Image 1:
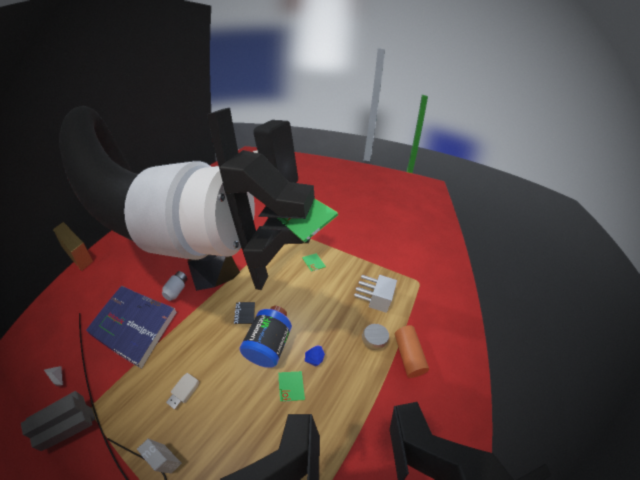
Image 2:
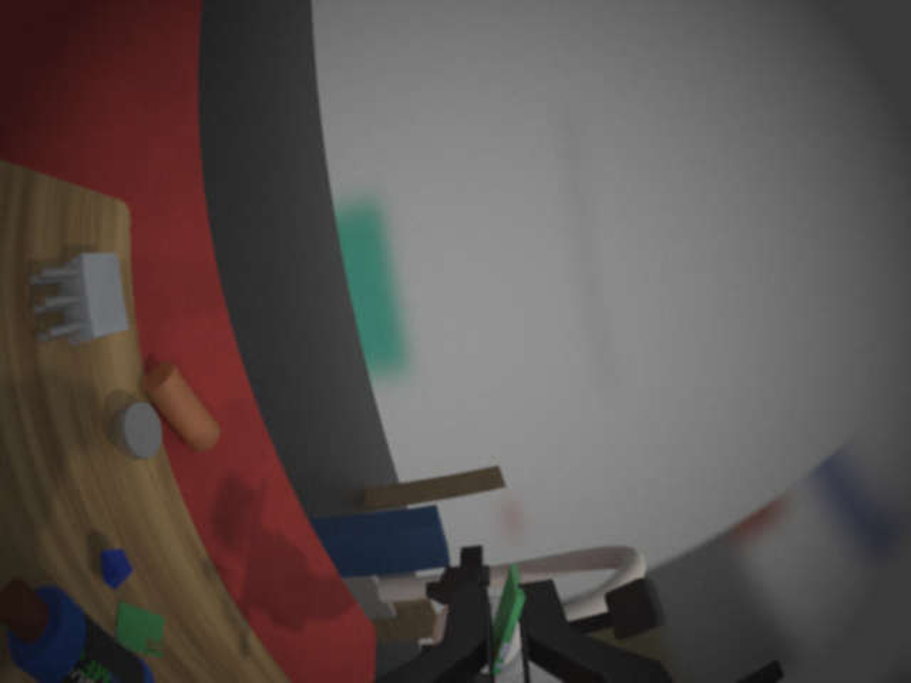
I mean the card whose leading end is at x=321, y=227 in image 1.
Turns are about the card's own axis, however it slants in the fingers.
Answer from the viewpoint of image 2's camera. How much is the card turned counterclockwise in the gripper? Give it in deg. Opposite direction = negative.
-18

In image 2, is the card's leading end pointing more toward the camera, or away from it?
away
